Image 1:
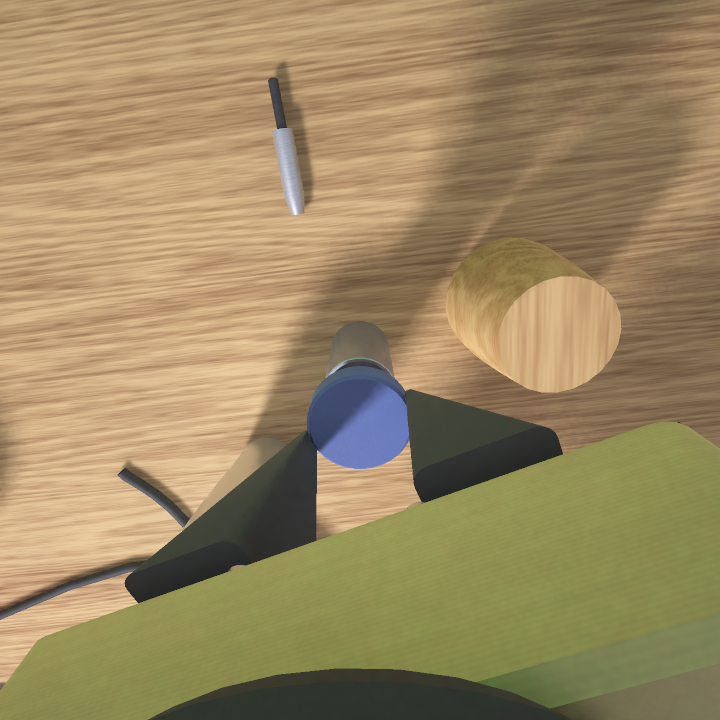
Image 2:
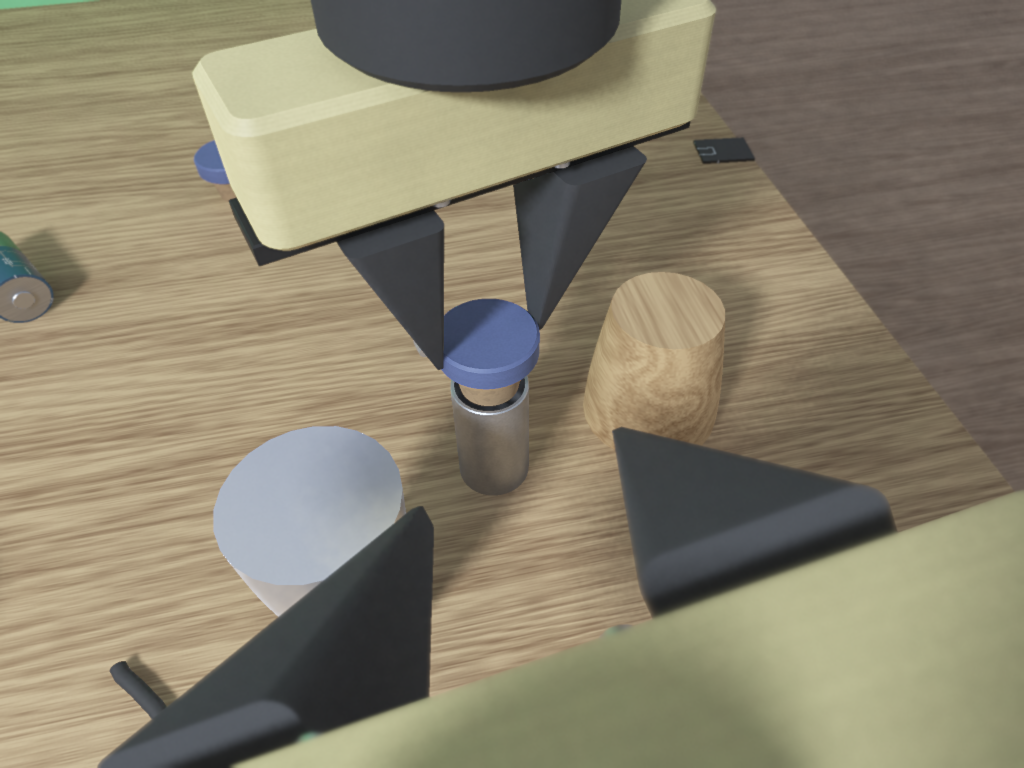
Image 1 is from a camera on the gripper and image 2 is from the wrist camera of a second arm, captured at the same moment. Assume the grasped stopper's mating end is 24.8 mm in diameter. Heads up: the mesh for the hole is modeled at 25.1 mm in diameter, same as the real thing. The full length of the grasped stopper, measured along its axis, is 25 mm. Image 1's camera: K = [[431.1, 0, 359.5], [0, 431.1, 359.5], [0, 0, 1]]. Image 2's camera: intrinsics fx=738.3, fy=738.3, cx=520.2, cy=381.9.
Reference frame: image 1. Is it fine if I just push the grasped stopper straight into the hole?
Yes. It's lined up and straight, so guide it straight in.

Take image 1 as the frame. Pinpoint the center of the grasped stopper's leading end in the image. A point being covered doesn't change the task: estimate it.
(360, 392)

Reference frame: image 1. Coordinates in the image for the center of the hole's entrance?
(360, 392)

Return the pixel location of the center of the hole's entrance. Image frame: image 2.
(489, 383)

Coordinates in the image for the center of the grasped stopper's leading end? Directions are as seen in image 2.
(489, 383)

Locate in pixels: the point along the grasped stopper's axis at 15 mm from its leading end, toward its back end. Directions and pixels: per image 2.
(487, 353)

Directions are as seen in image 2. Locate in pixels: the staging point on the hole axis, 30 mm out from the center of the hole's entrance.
(486, 321)

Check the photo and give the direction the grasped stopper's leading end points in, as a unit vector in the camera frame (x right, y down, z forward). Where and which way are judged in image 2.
[0.01, 0.66, 0.75]

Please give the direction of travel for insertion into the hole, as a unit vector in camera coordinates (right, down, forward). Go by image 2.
[0.01, 0.66, 0.75]

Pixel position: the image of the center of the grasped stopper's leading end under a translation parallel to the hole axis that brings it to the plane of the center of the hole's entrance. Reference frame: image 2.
(489, 383)

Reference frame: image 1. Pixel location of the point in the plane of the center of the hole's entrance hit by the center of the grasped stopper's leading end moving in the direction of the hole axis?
(360, 392)

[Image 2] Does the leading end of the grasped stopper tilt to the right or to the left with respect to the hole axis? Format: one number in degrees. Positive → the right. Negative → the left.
0.0
